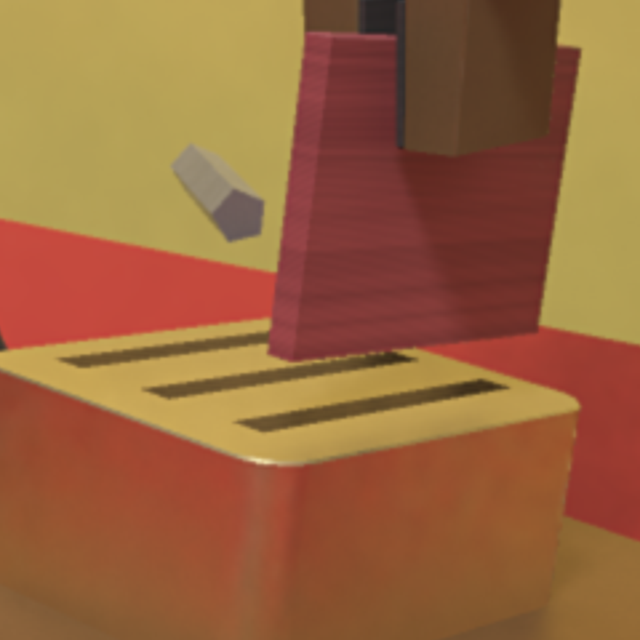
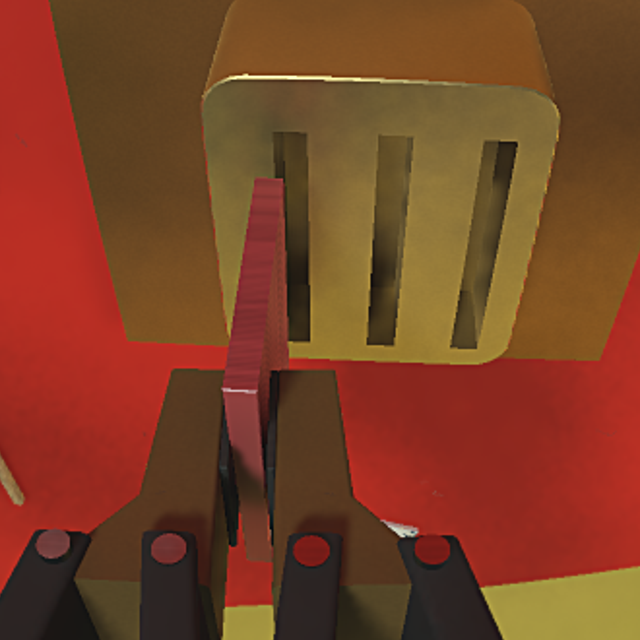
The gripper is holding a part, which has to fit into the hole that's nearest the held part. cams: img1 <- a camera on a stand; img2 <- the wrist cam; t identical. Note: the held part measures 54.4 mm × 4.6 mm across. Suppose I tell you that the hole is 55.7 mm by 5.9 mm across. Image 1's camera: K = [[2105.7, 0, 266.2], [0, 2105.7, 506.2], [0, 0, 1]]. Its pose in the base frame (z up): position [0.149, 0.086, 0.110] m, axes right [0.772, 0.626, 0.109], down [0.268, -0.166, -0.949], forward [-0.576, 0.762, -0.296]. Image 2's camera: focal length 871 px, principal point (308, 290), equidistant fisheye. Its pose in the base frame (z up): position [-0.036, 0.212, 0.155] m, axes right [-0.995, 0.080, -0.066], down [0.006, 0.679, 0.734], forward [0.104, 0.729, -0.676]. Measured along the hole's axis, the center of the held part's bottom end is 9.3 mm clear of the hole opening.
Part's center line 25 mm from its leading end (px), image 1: (434, 167)
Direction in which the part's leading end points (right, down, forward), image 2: [0.06, -0.74, 0.67]
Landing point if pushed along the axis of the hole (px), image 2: (278, 253)
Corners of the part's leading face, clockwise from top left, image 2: (255, 176), (283, 177), (289, 376), (267, 375)
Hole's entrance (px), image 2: (293, 249)
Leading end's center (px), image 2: (274, 289)
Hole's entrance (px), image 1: (380, 403)
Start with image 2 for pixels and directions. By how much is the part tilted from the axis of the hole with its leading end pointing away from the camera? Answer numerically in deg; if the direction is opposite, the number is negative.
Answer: -0.8
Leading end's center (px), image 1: (410, 344)
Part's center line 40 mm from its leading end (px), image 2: (252, 478)
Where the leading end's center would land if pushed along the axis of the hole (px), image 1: (402, 407)
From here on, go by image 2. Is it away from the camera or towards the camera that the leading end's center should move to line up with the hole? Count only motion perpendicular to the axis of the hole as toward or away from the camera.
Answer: Towards
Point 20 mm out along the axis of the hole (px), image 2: (284, 329)
